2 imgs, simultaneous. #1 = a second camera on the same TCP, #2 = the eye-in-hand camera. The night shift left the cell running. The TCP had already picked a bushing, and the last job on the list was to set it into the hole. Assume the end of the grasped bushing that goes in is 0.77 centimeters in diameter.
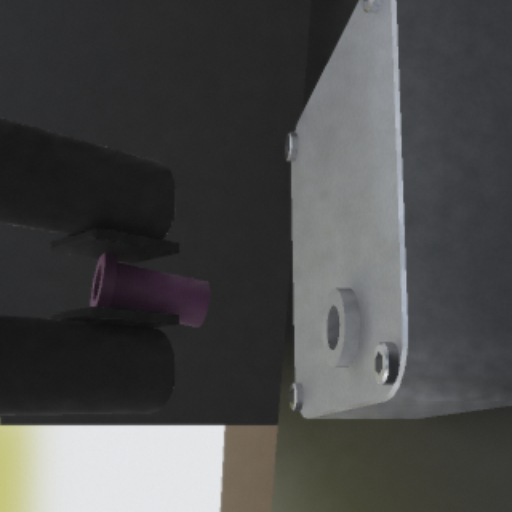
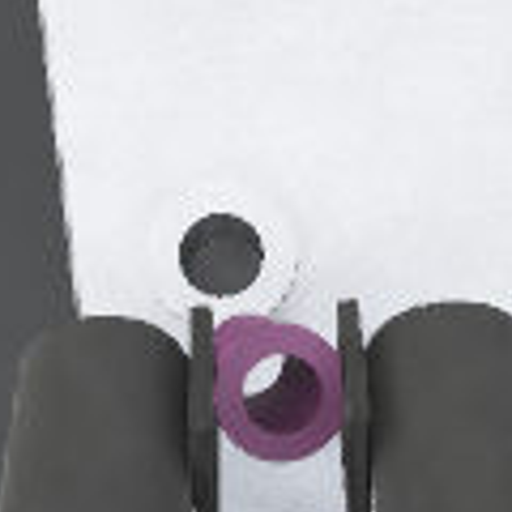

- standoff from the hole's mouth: 0.0256 m

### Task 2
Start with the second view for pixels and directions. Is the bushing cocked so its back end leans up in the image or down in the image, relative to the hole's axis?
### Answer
down
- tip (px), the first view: (202, 304)

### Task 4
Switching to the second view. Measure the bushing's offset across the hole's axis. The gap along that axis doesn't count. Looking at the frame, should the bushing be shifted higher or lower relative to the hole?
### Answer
Higher

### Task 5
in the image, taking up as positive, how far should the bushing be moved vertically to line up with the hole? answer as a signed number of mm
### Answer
+11.3 mm
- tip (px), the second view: (247, 358)
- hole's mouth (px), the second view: (221, 255)
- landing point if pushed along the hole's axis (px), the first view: (352, 306)
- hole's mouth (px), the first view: (333, 327)
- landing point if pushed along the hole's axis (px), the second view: (251, 371)

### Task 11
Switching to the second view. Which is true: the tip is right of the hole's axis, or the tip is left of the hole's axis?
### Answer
right

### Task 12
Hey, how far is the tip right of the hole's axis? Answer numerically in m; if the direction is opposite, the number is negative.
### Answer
0.0030

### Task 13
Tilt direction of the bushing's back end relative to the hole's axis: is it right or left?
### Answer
right

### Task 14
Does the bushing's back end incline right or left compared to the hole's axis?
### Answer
right
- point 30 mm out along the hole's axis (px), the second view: (209, 217)
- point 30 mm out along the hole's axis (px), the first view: (171, 325)
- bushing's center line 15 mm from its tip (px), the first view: (114, 286)
